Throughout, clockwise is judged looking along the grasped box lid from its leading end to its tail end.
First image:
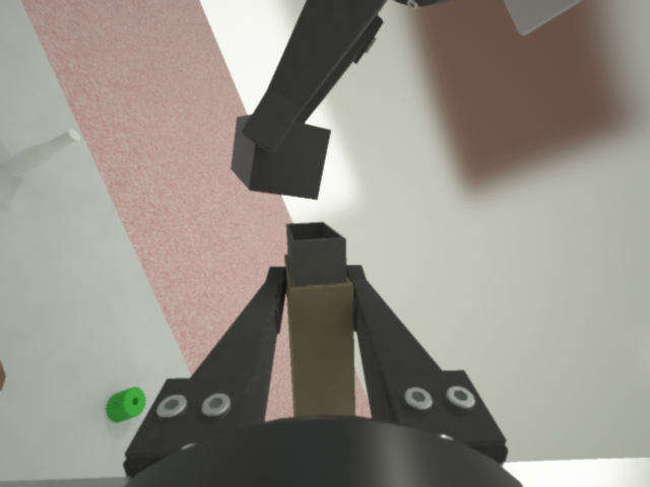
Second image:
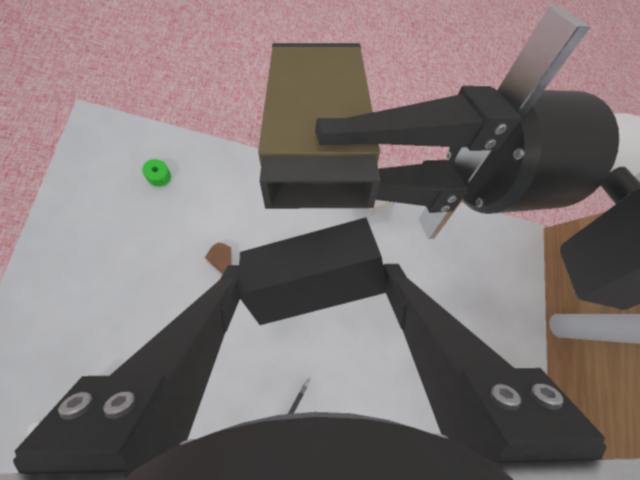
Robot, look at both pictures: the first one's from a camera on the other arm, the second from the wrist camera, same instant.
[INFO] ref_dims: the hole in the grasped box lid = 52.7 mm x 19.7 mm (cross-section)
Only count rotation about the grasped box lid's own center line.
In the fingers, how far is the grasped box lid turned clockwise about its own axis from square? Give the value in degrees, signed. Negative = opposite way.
14
